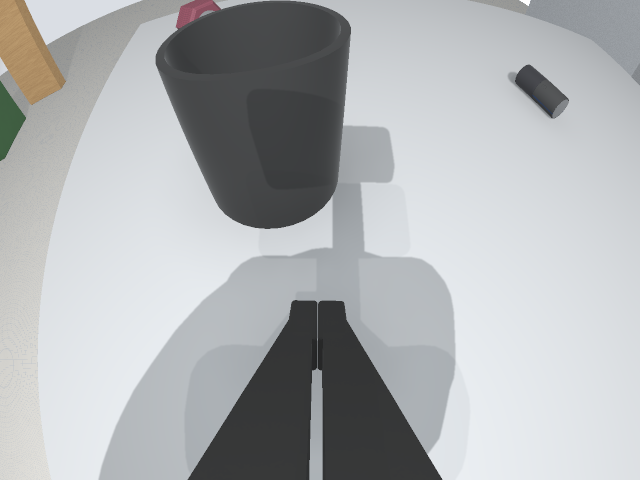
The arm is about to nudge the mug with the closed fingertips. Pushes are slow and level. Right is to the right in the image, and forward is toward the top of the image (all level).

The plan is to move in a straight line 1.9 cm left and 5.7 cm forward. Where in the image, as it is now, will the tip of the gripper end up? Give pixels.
(278, 195)

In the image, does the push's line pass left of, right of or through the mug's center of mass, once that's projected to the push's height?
Through it

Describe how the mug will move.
It slides along with almost no turn.
